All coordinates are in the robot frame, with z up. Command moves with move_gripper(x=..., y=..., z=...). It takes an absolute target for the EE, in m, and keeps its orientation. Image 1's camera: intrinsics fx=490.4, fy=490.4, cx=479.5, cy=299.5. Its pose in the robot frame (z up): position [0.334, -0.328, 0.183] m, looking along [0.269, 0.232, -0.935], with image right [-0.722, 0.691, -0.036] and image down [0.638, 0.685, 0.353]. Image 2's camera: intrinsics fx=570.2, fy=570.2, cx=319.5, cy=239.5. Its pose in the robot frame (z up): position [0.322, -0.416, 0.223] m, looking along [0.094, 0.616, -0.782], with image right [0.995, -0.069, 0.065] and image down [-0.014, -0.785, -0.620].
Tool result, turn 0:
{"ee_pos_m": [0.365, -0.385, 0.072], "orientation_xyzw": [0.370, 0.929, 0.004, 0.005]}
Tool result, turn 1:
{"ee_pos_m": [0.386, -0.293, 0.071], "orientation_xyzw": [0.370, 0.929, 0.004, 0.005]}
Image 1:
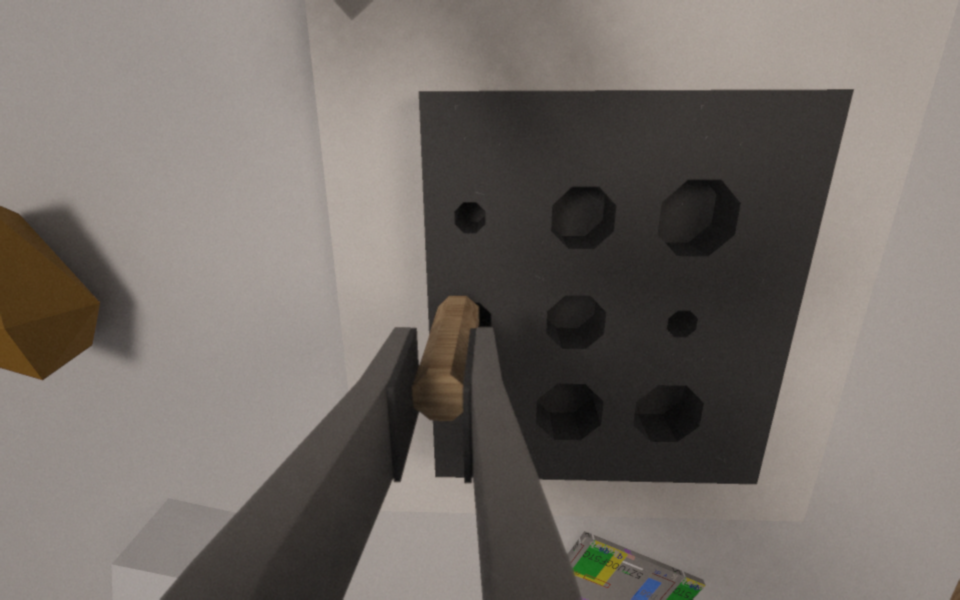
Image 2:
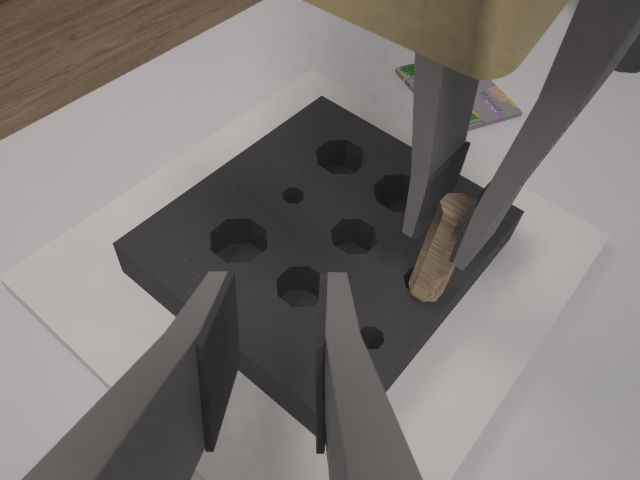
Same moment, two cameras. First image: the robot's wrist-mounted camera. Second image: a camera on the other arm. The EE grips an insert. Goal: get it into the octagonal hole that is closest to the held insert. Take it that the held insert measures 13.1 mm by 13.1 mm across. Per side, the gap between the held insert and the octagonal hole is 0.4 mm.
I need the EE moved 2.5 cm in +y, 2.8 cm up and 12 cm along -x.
move_gripper(x=0.266, y=-0.268, z=0.099)
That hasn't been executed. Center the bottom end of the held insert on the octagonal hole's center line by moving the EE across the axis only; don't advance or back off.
move_gripper(x=0.386, y=-0.288, z=0.071)
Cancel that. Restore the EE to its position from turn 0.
move_gripper(x=0.365, y=-0.385, z=0.072)
